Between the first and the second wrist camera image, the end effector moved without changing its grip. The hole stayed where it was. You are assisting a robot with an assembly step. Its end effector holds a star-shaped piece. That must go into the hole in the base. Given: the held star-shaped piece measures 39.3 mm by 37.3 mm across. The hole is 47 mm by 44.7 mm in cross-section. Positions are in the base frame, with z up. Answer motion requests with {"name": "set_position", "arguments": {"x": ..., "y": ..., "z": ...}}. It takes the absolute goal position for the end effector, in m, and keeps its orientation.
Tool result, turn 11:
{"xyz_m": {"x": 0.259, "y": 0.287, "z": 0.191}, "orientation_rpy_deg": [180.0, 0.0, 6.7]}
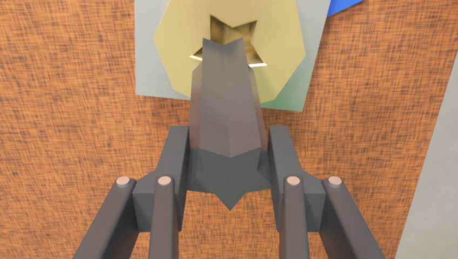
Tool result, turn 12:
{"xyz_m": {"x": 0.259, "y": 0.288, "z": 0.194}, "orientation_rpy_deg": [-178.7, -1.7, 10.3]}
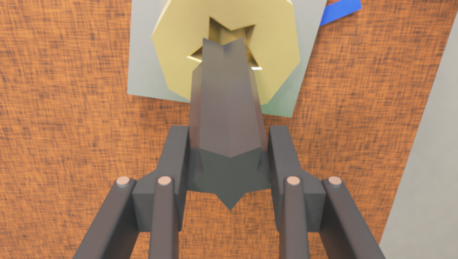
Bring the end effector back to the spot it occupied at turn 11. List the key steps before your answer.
Now at {"x": 0.259, "y": 0.288, "z": 0.194}
Move by {"x": 0.000, "y": -0.001, "z": -0.003}
x: 0.259 + 0.000 = 0.259
y: 0.288 - 0.001 = 0.287
z: 0.194 - 0.003 = 0.191
Final answer: {"name": "set_position", "arguments": {"x": 0.259, "y": 0.287, "z": 0.191}}

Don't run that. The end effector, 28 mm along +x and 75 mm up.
{"name": "set_position", "arguments": {"x": 0.287, "y": 0.288, "z": 0.269}}
